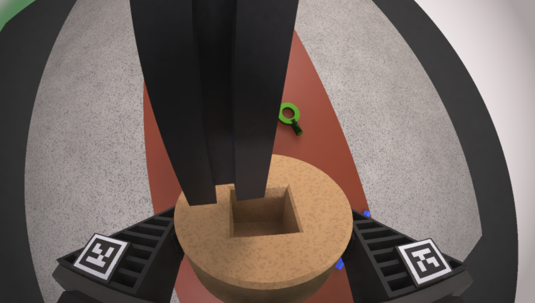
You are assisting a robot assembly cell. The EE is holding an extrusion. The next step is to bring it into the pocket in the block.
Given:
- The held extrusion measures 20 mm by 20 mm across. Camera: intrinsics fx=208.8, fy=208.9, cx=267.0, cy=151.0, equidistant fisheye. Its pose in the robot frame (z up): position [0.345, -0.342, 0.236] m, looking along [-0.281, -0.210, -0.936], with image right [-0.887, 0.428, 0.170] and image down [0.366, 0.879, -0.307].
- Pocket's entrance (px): (261, 207)
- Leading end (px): (223, 171)
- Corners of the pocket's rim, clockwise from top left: (229, 187), (287, 185), (300, 230), (228, 235)
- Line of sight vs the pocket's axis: 43°
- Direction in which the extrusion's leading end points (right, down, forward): [-0.10, 0.66, 0.74]
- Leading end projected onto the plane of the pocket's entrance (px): (227, 204)
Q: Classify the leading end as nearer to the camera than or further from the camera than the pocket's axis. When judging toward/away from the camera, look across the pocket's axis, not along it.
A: Further
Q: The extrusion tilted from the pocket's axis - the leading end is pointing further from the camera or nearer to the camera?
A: Further
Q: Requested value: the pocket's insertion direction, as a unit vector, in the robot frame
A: [0.20, 0.62, -0.76]
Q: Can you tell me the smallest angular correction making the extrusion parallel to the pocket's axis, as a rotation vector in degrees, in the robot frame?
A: [16, -5, 0]
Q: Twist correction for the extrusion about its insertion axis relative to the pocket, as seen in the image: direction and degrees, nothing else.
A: clockwise 7°
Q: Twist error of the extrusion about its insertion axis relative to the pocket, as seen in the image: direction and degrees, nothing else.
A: counterclockwise 7°
